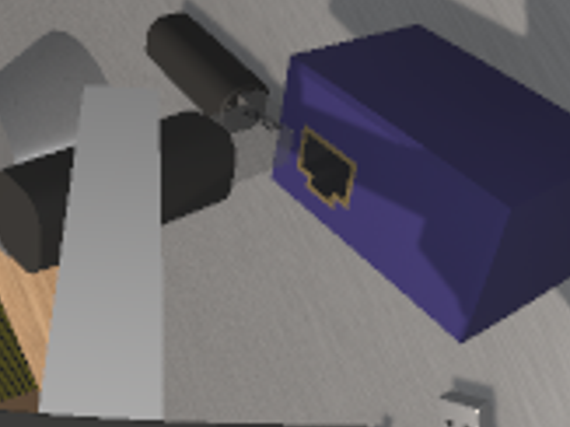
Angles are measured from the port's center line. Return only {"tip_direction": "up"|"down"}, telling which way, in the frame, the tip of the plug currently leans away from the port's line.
{"tip_direction": "up"}
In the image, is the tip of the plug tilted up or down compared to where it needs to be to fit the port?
up
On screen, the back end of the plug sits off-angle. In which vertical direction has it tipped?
Down
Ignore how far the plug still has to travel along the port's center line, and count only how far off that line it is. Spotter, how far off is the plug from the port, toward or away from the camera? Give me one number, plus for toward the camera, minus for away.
-7.9 mm
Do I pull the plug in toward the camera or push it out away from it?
Pull it in toward the camera, 7.9 mm.
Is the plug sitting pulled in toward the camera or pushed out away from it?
Pushed out away from the camera, 7.9 mm.
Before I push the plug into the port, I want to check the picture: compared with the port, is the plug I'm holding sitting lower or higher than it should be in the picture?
higher
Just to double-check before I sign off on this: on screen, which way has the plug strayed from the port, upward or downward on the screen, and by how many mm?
Upward, 8.8 mm
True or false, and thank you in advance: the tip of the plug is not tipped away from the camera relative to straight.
False
